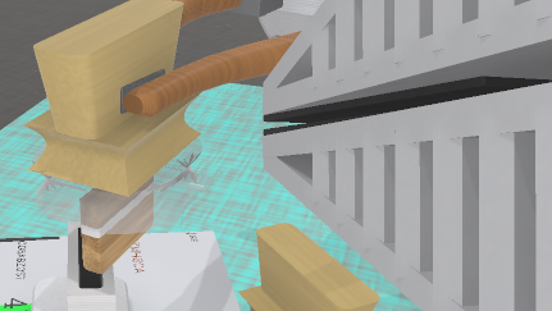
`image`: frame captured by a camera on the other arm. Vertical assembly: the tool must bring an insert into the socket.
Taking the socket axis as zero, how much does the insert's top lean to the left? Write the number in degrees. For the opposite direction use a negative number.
1
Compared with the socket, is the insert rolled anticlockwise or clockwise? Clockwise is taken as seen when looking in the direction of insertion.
Clockwise
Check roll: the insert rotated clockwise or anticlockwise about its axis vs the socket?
Clockwise
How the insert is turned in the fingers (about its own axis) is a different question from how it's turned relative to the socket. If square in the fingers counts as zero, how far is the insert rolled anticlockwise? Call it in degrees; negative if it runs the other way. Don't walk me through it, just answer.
8
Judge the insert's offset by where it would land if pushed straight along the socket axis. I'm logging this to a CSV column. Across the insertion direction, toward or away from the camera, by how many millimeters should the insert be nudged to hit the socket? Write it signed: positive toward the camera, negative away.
3.6
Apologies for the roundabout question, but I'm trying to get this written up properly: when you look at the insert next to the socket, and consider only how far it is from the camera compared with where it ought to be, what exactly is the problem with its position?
It's too far from the camera
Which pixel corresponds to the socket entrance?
(89, 255)
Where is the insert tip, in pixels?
(120, 245)
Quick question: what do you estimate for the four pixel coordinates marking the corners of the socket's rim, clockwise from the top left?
(77, 226), (99, 225), (103, 288), (78, 289)
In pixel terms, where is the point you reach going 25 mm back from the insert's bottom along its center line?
(117, 157)
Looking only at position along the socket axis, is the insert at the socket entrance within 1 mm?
Yes
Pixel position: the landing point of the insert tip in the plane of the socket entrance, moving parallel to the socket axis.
(120, 246)
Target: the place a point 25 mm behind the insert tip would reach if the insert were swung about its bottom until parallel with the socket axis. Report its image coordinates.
(119, 157)
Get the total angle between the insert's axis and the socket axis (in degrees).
1°
